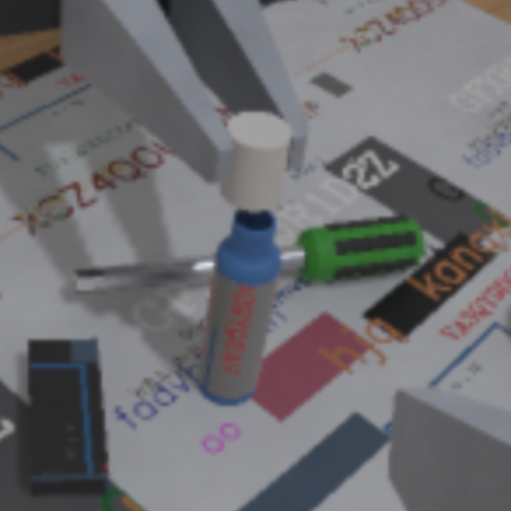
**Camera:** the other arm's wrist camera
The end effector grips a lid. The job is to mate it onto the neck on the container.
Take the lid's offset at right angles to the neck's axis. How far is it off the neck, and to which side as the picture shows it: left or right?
2.7 mm to the left
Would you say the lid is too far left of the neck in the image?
Yes
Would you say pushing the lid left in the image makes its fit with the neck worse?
Yes
